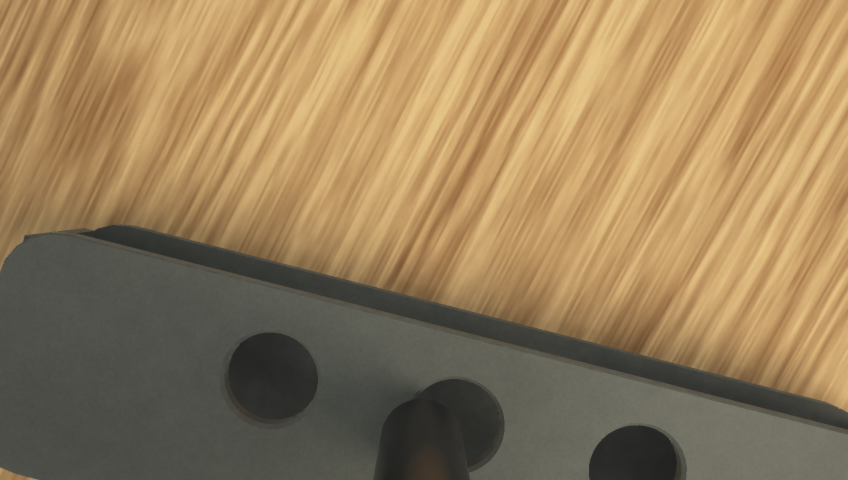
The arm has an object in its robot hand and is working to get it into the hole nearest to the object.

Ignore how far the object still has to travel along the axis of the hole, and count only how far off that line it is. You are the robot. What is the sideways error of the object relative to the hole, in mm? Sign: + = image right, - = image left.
-7.7 mm
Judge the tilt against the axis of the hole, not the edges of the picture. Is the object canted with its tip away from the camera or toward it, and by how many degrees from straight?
Tip away from the camera, 2°
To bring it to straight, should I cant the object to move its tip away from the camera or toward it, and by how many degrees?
Tip toward the camera, 2°
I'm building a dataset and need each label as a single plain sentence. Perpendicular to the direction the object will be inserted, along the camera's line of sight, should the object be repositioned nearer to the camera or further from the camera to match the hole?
It should be repositioned nearer to the camera.
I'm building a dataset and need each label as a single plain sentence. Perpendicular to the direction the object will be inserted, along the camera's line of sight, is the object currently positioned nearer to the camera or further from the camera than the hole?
It is positioned further from the camera.
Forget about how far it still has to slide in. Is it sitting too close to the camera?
No
